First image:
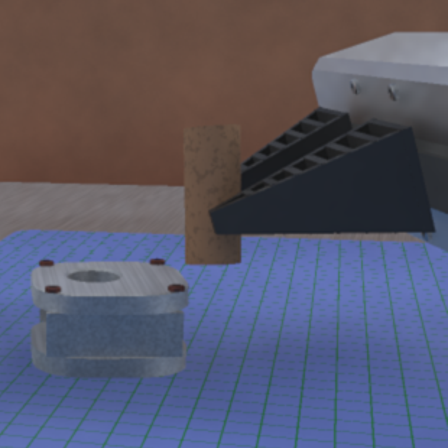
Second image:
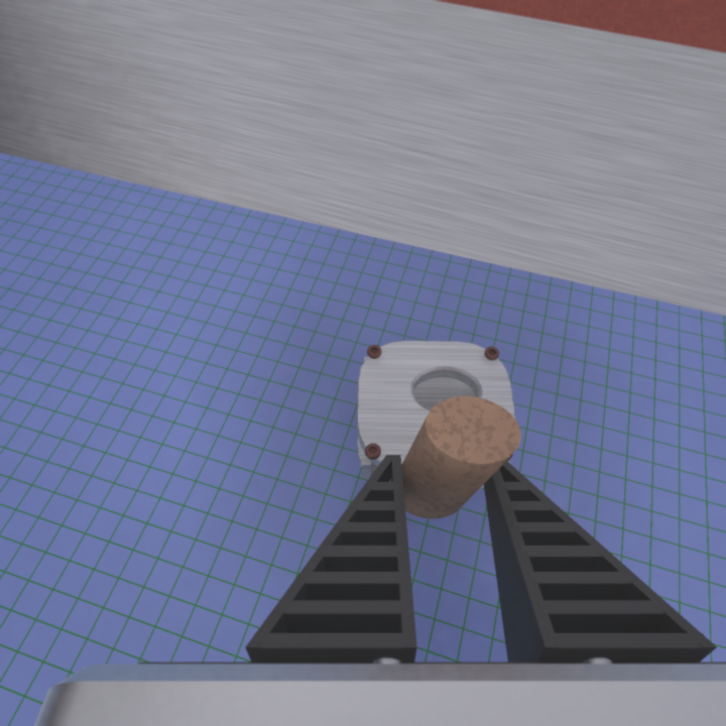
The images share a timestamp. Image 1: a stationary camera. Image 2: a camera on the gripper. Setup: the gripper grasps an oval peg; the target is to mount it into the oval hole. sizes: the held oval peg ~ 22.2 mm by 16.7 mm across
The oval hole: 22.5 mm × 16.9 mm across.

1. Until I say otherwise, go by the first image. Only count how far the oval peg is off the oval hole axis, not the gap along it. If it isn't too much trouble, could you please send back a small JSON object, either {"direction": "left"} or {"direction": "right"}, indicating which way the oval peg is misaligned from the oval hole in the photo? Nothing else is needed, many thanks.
{"direction": "right"}

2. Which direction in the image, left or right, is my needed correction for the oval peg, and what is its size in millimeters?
Left, 37 mm

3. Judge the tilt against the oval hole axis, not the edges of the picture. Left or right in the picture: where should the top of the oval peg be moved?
Right

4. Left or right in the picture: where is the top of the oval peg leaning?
Left

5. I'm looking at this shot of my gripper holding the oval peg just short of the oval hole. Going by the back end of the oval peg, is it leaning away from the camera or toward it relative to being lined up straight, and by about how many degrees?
Away from the camera, 8°

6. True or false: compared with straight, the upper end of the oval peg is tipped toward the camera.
False

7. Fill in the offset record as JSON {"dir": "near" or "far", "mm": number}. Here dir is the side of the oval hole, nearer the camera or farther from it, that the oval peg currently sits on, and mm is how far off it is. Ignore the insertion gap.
{"dir": "near", "mm": 3}
